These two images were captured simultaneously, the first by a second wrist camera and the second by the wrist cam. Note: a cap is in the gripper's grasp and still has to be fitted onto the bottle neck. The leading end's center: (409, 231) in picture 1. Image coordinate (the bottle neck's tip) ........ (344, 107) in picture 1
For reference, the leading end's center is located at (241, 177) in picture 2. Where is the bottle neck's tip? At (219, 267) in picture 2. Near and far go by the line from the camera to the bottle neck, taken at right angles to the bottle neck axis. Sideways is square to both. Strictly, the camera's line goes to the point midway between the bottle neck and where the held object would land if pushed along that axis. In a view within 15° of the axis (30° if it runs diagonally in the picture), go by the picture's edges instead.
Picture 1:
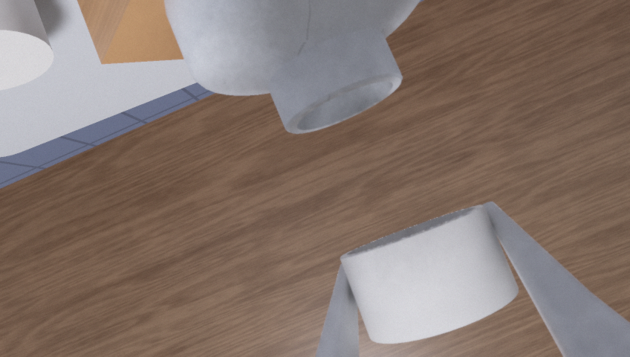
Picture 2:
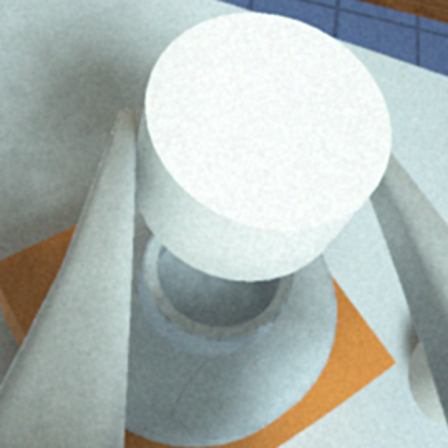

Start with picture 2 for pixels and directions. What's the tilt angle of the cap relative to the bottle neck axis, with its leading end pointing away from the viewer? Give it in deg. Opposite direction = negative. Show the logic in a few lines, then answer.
If it were straight, the cap would be seen about 31° from end-on
It's seen about 30° from end-on
Its back end leans 31 - 30 = 1° toward the viewer, so its leading end points away from the viewer
Answer: 1
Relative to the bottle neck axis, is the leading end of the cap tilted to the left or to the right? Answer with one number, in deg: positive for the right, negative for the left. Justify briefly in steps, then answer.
Leading end at (241, 177)
20 mm back along its center line: (266, 126)
If it were straight, that would be at (262, 123)
The difference has a component of 4.8 px to the right
At about 5.5 px/mm, that's 4.8 / 5.5 = 0.9 mm
Its back end leans asin(0.9 / 20) = 3° that way, so its leading end points to the left
Answer: -3
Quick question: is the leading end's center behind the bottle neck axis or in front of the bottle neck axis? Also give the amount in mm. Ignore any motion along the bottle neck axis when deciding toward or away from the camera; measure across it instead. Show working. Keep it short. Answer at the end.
Picture 2: leading end at (241, 177), bottle neck at (219, 267)
Picture 1: leading end at (409, 231), bottle neck at (344, 107)
Let g be the gap along the axis, d the offset away from picture 2's camera, and s the offset to the right in picture 2
s ≈ -3.3 mm
In picture 2 it looks 18.5 mm out along the axis: 0.41 g + 0.91 d + 0.02 s = 18.5
In picture 1 it looks 41.5 mm out along the axis: 0.98 g + 0.21 d - 0.05 s = 41.5
Solving: g = 41.8 mm, d = 1.5 mm
Answer: 1.5 mm behind
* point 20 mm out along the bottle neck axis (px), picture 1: (371, 167)
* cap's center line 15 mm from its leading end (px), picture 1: (428, 278)
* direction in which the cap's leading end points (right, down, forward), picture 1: [-0.35, -0.93, 0.12]
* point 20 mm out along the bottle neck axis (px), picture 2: (234, 235)
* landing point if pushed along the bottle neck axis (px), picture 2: (209, 257)
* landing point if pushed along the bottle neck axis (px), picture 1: (353, 105)
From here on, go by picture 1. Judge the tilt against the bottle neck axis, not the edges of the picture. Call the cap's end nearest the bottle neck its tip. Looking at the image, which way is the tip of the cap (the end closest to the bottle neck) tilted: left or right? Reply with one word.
right
